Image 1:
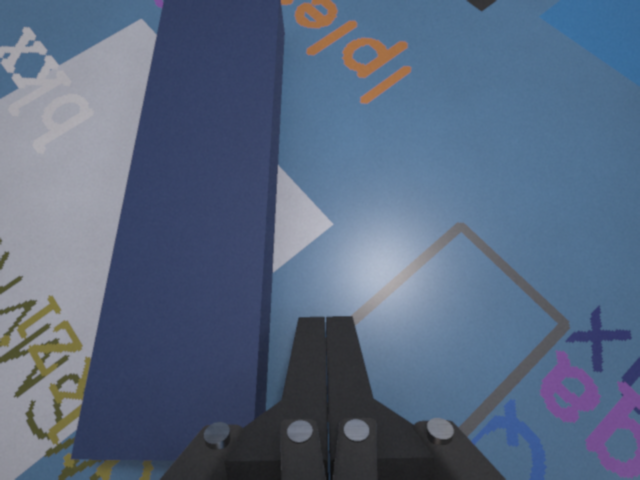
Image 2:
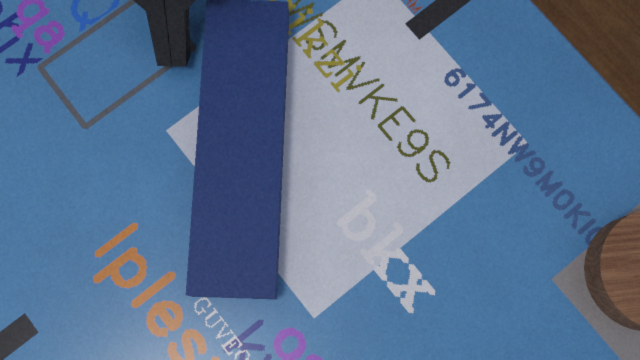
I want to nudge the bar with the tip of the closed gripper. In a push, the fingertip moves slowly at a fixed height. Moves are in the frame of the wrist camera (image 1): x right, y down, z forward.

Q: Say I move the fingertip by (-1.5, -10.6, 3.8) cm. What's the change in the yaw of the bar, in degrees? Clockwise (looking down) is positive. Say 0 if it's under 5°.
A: 0

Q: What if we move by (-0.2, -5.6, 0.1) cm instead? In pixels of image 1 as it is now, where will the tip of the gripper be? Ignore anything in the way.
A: (320, 143)
